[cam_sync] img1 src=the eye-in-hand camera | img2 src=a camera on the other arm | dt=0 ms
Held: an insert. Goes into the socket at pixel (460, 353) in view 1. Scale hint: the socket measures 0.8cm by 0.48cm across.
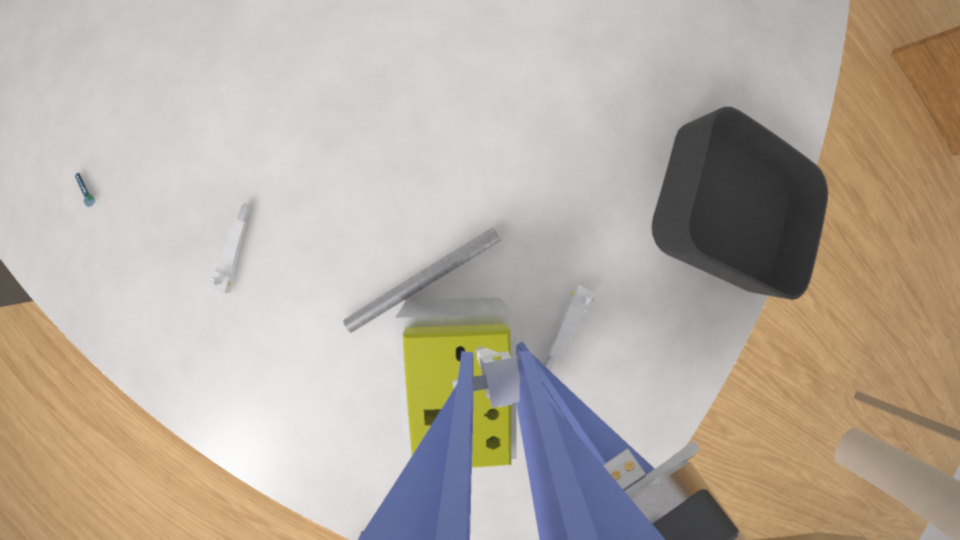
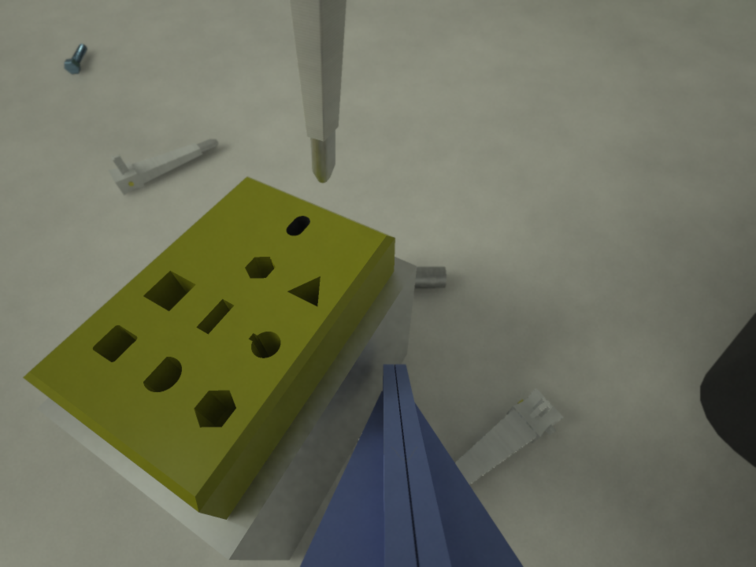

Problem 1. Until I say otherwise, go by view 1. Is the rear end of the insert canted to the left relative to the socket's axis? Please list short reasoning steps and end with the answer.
Leading end at (480, 353)
50 mm back along its center line: (496, 373)
If it were straight, that would be at (492, 391)
The difference has a component of 4.3 px to the right
At about 2.97 px/mm, that's 4.3 / 2.97 = 1.4 mm
Its rear end leans asin(1.4 / 50) = 2° that way, so its leading end points to the left
Final answer: no
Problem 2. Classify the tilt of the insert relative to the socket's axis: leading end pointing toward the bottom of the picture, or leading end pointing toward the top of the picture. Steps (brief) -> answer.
Leading end at (480, 353)
50 mm back along its center line: (496, 373)
If it were straight, that would be at (492, 391)
The difference has a component of 17.7 px toward the top of the picture
At about 2.79 px/mm, that's 17.7 / 2.79 = 6.3 mm
Its rear end leans asin(6.3 / 50) = 7° that way, so its leading end points toward the bottom of the picture
Final answer: down
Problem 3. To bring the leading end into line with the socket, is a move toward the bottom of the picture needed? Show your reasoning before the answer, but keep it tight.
Leading end at (480, 353), socket at (460, 353)
Gap along the axis ≈ 17.0 mm
Pushed straight in, it lands at (477, 344)
Its miss has a component of 9.2 px toward the top of the picture
Scale that way ≈ 1.97 px/mm
Offset = 9.2 / 1.97 = 4.7 mm
Final answer: yes
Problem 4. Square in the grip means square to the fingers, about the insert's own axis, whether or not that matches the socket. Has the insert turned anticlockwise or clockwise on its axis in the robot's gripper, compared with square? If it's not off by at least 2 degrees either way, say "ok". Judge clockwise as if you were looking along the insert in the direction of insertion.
anticlockwise
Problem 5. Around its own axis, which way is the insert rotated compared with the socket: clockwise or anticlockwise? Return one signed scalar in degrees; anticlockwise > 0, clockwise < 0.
8
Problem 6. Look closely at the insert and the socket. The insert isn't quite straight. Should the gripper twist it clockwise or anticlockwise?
clockwise
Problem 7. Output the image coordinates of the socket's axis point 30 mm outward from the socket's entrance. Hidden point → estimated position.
(463, 372)
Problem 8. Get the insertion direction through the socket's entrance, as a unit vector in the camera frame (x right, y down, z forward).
[-0.08, -0.06, 0.99]
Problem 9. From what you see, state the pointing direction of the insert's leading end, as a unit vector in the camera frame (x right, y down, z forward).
[-0.11, 0.07, 0.99]
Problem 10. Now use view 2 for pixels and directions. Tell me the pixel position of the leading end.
(324, 178)
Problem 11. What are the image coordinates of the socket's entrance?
(298, 225)
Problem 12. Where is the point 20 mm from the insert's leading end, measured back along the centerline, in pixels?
(321, 96)
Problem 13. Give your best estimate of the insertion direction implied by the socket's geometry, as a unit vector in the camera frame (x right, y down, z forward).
[0.01, 0.57, 0.82]
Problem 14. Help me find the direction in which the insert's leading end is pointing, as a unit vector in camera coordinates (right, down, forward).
[-0.08, 0.64, 0.76]
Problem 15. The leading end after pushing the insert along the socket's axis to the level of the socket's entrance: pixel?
(331, 226)
